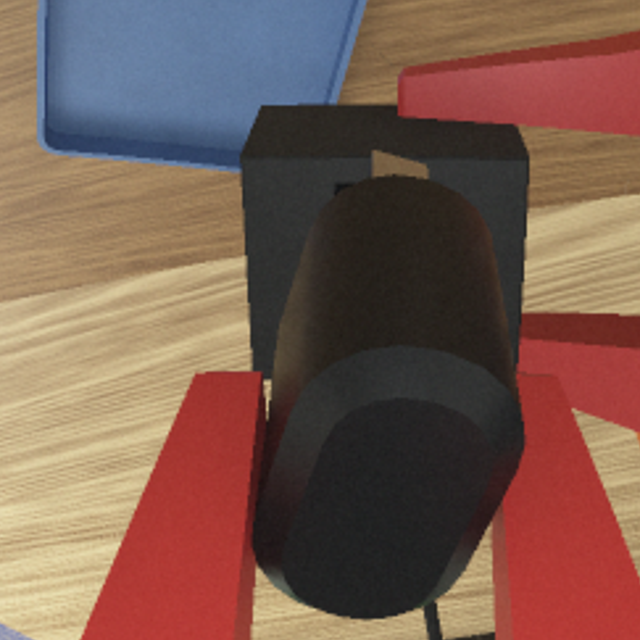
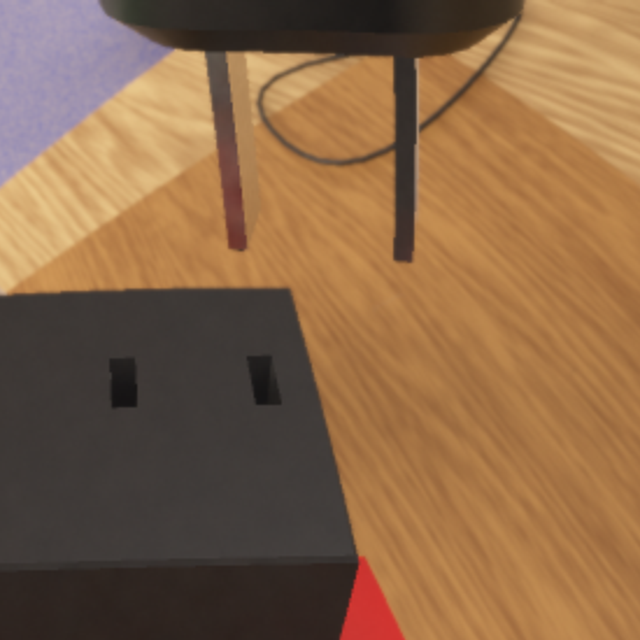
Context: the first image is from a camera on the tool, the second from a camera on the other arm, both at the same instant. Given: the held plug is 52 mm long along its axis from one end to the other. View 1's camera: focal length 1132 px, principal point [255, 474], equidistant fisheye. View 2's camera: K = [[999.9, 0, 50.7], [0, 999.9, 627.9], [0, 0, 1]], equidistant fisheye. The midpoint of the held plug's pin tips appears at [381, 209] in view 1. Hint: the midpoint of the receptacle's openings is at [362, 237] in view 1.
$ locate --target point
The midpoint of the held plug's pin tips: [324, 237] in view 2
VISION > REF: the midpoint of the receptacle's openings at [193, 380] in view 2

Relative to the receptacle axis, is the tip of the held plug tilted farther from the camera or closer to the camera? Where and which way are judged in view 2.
Farther
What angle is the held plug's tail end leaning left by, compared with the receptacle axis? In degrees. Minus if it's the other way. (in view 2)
7
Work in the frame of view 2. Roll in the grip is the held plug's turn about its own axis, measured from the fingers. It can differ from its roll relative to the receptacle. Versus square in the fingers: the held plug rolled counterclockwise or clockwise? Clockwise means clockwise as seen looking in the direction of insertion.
Clockwise
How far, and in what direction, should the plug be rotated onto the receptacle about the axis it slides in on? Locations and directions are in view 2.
17 degrees counterclockwise
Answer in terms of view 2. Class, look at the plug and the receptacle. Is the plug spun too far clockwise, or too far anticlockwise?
clockwise
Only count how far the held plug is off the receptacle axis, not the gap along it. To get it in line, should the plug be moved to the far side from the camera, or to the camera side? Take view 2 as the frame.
To the far side from the camera, 1.0 mm.
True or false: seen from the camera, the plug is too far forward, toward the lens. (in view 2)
True
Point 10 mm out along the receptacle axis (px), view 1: [360, 266]
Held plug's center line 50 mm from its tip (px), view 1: [383, 500]
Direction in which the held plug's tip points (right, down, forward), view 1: [0.09, -0.64, 0.76]
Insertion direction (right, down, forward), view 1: [0.11, -0.54, 0.83]
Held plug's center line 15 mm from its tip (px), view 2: [315, 62]
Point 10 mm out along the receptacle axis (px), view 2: [196, 288]
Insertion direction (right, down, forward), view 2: [0.07, 0.60, 0.80]
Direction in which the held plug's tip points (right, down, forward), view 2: [0.20, 0.58, 0.79]
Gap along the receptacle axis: 16.6 mm
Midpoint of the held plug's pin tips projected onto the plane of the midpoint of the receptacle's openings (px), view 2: [305, 398]
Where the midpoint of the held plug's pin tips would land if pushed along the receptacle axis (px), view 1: [382, 166]
